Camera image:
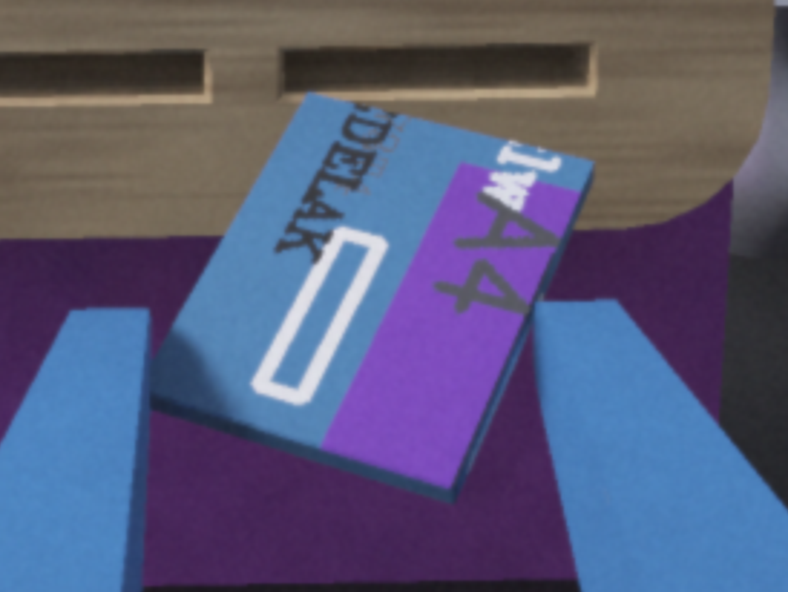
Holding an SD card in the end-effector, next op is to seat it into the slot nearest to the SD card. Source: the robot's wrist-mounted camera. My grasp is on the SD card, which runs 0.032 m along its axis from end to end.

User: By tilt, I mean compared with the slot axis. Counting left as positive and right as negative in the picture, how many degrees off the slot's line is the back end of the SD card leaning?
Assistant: 30°
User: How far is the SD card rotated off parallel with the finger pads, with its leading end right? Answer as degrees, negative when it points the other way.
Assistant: 25
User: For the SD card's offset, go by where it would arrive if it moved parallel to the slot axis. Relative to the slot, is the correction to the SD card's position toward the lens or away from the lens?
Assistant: Toward the lens
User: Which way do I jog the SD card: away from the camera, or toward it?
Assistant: toward
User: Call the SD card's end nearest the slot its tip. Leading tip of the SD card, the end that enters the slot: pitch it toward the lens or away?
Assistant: Away
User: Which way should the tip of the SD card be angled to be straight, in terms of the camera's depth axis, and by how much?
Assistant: Away from the camera, 18°
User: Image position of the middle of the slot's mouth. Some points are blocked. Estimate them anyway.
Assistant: (437, 72)
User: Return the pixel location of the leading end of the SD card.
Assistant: (448, 133)
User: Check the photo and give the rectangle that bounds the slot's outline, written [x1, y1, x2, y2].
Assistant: [283, 48, 591, 95]
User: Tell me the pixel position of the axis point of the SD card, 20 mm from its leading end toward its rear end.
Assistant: (355, 319)
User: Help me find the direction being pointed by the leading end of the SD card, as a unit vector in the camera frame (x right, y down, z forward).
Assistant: [0.41, -0.62, 0.67]
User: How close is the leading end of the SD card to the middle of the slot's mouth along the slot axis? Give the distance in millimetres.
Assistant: 10 mm
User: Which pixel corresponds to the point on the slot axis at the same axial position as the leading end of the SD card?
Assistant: (449, 118)
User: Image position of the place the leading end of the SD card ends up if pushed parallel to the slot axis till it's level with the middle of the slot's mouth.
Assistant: (436, 86)
